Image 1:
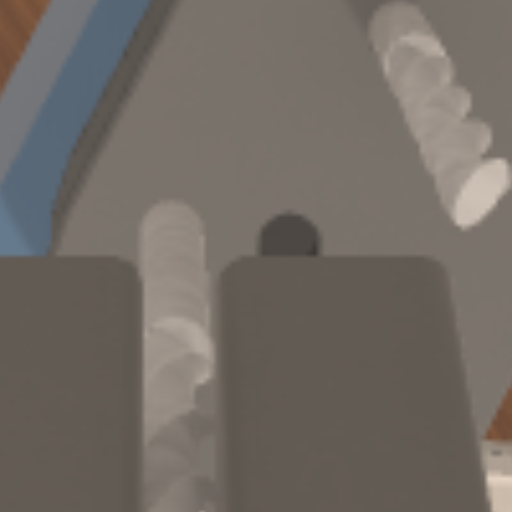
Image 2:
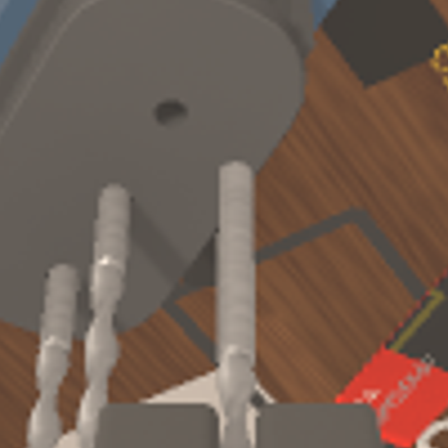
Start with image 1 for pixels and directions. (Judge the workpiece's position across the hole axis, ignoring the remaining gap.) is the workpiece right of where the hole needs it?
no
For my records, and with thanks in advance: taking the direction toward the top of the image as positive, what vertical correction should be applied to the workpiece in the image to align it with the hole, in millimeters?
-2.6 mm
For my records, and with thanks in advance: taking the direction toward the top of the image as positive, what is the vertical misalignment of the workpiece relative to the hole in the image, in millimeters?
+2.6 mm
